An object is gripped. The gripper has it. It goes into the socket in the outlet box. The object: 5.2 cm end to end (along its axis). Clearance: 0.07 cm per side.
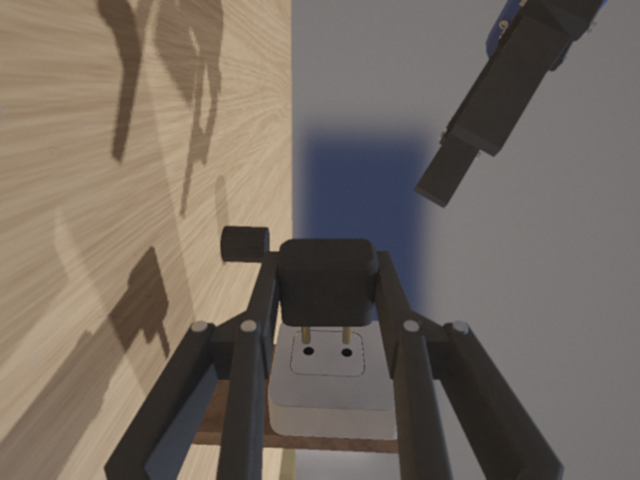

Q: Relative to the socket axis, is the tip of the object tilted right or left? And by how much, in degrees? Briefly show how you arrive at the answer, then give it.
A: Tip at x=326, y=341
50 mm back along its center line: x=327, y=254
If it were straight, that would be at x=330, y=253
The difference has a component of 2.7 px left
At about 2.5 px/mm, that's 2.7 / 2.5 = 1.1 mm
Its back end leans asin(1.1 / 50) = 1° that way, so its tip points right
So: right, 1°

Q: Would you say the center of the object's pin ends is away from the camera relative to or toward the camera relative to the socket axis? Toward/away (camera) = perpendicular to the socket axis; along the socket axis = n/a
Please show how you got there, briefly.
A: Tip at x=326, y=341, socket at x=327, y=351
Gap along the axis ≈ 10.8 mm
Pushed straight in, it lands at x=325, y=357
Its miss has a component of 5.9 px toward the camera
Scale that way ≈ 1.6 px/mm
Offset = 5.9 / 1.6 = 3.7 mm
So: toward

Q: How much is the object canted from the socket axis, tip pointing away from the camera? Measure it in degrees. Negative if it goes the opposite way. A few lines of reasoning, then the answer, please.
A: If it were straight, the object would be seen about 43° from end-on
It's seen about 42° from end-on
Its back end leans 43 - 42 = 1° toward the camera, so its tip points away from the camera
So: 1

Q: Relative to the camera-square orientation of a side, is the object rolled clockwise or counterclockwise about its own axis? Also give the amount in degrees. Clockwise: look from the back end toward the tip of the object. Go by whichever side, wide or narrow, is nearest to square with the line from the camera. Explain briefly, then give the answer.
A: Across its tip, its midline runs from x=301, y=341 to x=350, y=341
Square to the camera, that would run from x=301, y=341 to x=350, y=342
So it's rolled about 1° counterclockwise
So: counterclockwise, 1°

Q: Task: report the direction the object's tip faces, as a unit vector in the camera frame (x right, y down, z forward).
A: [0.00, 0.85, 0.53]
